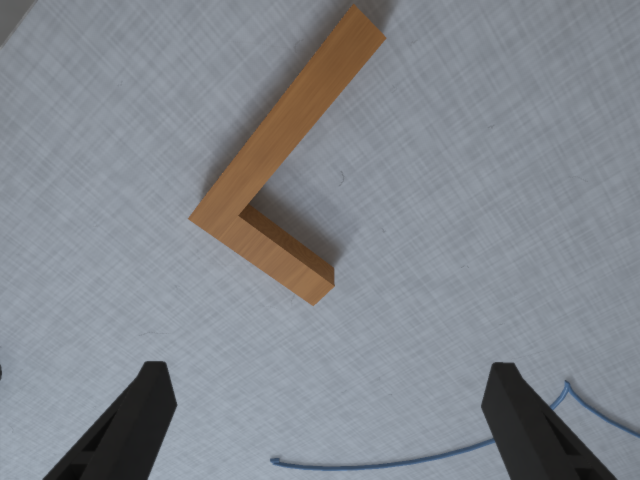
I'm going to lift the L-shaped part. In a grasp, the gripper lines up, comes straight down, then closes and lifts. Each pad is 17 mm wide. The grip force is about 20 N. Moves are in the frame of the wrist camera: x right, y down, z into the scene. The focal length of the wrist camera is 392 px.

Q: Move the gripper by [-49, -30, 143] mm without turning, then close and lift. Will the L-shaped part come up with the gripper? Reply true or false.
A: false
